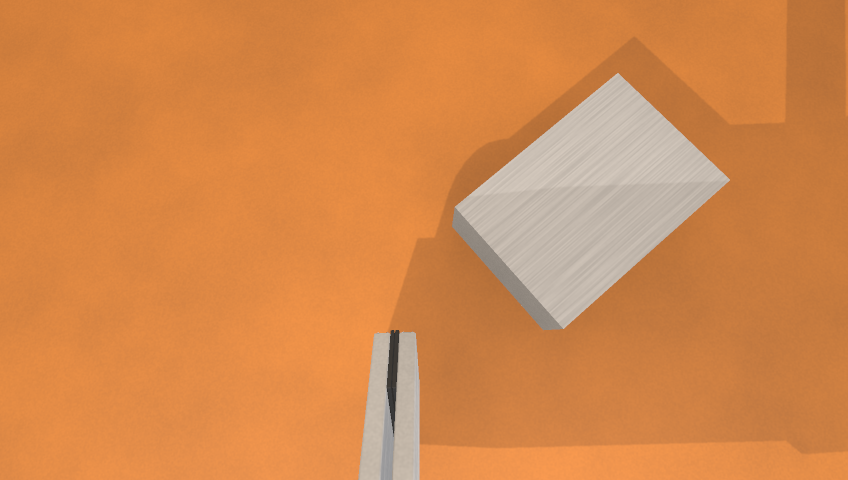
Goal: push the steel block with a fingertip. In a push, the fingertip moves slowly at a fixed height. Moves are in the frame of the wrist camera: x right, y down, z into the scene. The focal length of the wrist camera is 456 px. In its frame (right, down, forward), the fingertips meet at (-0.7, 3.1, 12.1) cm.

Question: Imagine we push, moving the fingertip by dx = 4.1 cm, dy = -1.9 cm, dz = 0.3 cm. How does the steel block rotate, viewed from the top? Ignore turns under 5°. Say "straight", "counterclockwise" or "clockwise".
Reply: counterclockwise
